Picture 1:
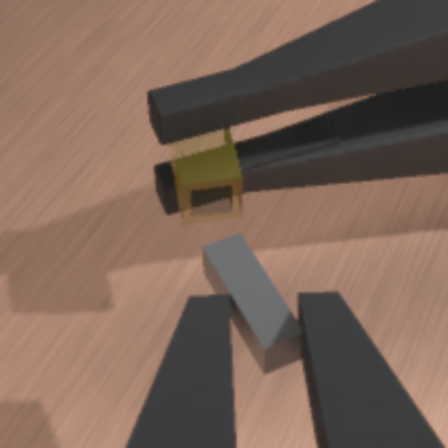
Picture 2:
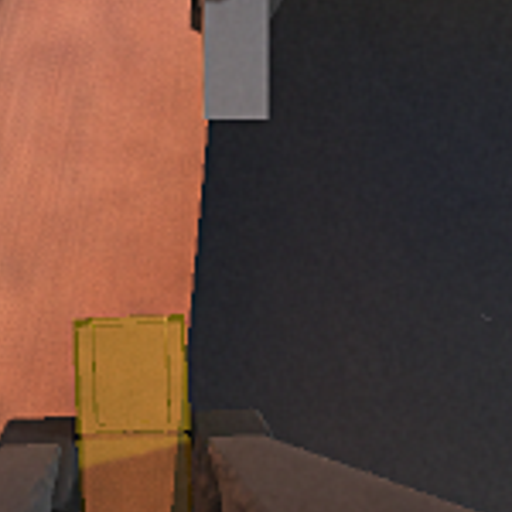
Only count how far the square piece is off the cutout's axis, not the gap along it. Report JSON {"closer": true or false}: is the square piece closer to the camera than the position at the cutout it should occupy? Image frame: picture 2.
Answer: {"closer": false}

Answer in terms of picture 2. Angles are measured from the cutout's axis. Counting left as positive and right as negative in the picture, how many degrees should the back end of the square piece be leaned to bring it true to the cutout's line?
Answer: 2°

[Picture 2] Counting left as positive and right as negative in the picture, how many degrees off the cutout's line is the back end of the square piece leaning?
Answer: -2°

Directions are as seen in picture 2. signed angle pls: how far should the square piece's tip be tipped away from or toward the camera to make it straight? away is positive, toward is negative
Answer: -16°

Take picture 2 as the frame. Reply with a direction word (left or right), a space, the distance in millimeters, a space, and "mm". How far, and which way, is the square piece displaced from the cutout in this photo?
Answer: right 13.2 mm

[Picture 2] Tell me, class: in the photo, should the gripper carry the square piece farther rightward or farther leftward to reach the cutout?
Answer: It should carry it farther leftward.

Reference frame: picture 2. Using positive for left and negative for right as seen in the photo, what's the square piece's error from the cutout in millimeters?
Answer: -13.2 mm
